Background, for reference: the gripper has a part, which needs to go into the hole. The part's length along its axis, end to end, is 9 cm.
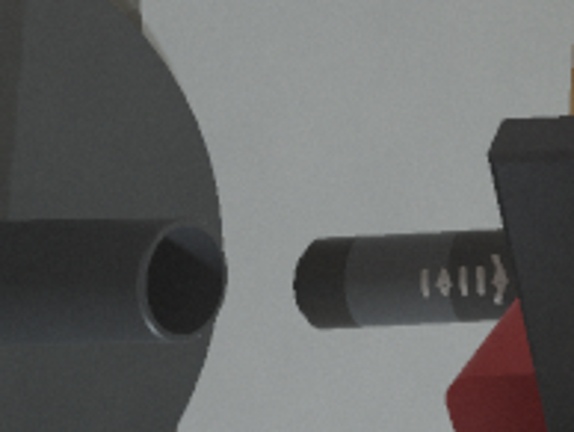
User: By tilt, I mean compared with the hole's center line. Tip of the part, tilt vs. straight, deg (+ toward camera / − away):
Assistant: 3°

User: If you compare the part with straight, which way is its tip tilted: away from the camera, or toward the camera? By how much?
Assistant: Toward the camera, 3 degrees

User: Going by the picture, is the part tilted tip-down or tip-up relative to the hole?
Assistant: tip-down

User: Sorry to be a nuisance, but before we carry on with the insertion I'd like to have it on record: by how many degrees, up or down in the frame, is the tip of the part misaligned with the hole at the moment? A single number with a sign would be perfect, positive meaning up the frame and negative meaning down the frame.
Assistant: -2°

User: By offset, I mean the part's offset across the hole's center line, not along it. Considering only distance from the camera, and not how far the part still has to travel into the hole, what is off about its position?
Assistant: It is too far from the camera
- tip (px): (311, 284)
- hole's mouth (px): (187, 279)
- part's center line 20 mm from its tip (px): (418, 278)
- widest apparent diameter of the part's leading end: 70 px
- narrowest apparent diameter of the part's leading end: 35 px
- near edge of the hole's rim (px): (146, 280)
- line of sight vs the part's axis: 63 degrees
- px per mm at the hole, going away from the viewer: 4.2
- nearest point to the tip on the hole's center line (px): (267, 279)
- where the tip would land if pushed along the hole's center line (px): (238, 284)
